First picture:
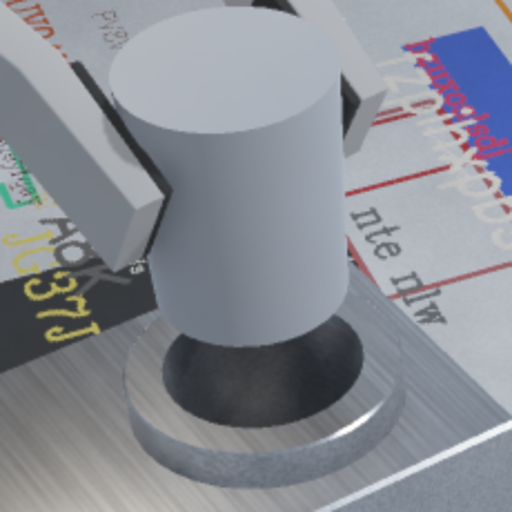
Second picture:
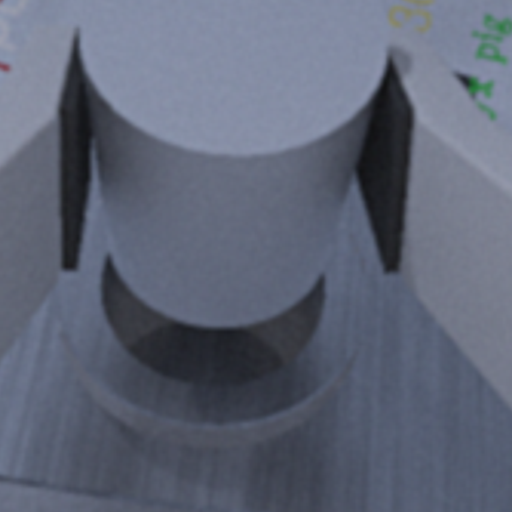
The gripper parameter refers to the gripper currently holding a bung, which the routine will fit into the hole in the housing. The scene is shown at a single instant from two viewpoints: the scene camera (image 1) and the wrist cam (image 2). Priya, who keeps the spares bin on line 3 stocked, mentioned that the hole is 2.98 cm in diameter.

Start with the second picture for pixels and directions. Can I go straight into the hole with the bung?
Yes. It's lined up and straight, so push it straight in.
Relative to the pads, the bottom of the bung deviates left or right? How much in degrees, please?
0 degrees
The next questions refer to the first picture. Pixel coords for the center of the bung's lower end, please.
(252,286)
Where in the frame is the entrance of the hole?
(263,362)
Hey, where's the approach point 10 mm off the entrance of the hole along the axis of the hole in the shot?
(255,309)
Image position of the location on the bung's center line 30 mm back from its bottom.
(230,114)
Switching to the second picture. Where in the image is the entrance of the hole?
(213,285)
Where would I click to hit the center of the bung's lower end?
(219,228)
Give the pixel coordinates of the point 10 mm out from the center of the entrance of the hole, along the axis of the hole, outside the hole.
(217,247)
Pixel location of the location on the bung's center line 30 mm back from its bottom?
(230,76)
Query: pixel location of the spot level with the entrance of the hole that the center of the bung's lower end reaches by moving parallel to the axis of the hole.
(213,285)
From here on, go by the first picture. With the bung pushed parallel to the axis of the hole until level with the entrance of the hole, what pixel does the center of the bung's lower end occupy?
(263,362)
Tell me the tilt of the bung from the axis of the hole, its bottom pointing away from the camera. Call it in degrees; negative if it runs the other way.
0
